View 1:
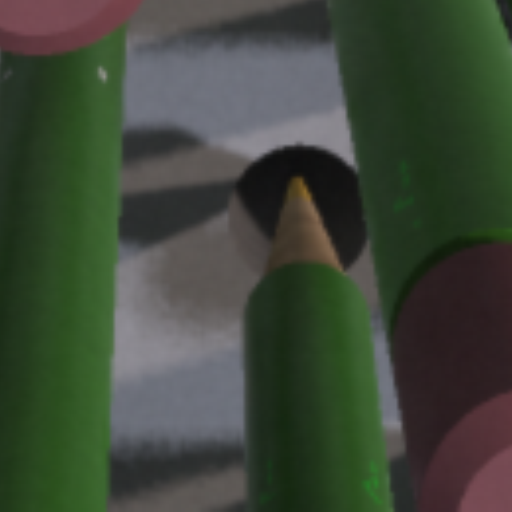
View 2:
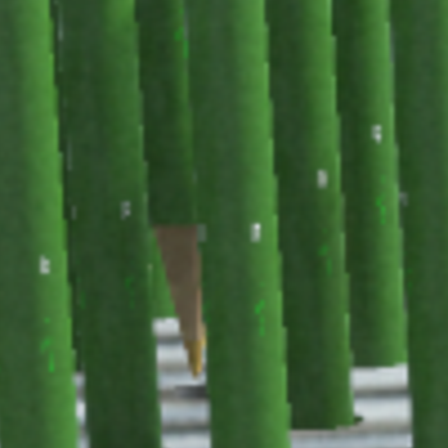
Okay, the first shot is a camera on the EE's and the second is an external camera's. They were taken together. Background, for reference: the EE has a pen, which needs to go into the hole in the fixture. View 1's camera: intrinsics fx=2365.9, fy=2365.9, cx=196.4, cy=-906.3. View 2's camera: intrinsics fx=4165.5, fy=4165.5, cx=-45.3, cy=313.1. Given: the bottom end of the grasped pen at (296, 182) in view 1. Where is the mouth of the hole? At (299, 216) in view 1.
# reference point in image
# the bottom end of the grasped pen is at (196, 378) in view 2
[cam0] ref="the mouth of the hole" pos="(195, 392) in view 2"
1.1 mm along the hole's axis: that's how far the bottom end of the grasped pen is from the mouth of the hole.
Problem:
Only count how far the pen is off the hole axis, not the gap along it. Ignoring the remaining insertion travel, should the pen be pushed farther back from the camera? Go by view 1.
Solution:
Yes.
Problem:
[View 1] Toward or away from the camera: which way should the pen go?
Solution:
Away from the camera
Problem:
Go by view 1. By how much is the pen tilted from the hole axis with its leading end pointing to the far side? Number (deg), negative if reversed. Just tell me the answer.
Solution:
-1
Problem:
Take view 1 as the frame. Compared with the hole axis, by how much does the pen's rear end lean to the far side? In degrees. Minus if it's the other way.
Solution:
+1
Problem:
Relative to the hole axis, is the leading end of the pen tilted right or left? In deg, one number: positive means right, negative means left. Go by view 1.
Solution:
+1
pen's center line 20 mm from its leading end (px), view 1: (307, 343)
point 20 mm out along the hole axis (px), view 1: (318, 373)
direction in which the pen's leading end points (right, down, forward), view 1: [0.01, -0.02, 1.00]
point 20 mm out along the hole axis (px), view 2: (184, 214)
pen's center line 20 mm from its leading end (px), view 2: (180, 201)
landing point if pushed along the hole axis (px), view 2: (197, 387)
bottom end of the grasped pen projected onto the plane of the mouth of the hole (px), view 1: (295, 175)
